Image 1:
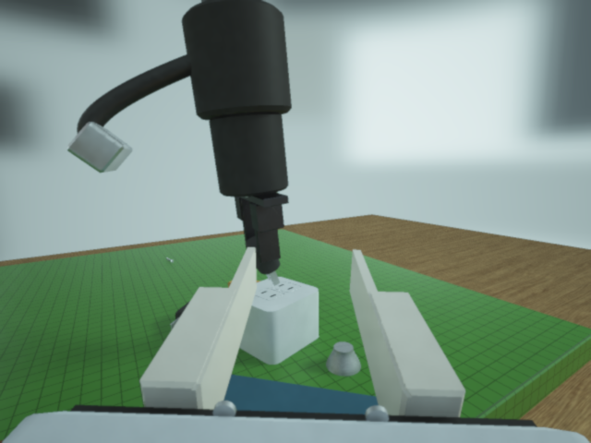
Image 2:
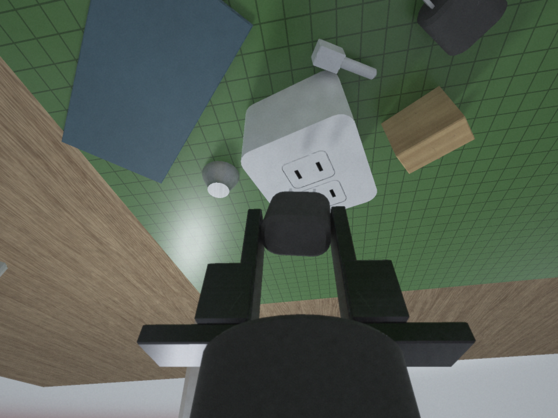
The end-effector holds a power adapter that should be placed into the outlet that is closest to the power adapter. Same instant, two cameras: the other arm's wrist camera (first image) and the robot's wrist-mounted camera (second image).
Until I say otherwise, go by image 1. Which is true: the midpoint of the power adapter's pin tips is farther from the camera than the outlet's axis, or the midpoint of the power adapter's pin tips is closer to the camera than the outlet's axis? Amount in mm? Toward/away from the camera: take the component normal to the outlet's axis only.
closer, 2.5 mm
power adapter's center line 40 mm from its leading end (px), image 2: (296, 232)
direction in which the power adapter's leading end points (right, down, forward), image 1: [0.29, 0.85, 0.44]
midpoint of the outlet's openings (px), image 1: (268, 293)

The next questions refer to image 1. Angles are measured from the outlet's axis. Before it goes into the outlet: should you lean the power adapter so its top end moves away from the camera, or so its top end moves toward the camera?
away

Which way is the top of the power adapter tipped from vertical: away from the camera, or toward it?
toward

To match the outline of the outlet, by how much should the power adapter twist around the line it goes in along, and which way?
Anticlockwise, 22°.
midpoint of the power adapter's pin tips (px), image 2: (302, 193)
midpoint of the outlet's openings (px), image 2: (308, 170)
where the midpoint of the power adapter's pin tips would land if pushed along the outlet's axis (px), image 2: (300, 177)

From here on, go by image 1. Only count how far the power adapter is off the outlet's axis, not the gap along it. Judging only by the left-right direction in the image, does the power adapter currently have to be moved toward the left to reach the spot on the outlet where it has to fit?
Yes
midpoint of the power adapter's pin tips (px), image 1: (274, 281)

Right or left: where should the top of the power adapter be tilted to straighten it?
right

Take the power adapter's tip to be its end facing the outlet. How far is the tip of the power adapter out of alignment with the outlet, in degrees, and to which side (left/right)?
17 degrees, right
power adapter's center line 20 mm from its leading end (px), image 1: (267, 264)
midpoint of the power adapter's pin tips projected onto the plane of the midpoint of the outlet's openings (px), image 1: (274, 294)
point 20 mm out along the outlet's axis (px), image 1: (267, 273)
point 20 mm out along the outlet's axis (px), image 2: (312, 196)
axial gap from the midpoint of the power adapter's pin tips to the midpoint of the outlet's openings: 13.0 mm

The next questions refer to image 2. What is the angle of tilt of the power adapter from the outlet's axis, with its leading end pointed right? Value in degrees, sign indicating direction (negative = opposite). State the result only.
6

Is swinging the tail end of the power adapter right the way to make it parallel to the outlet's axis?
yes
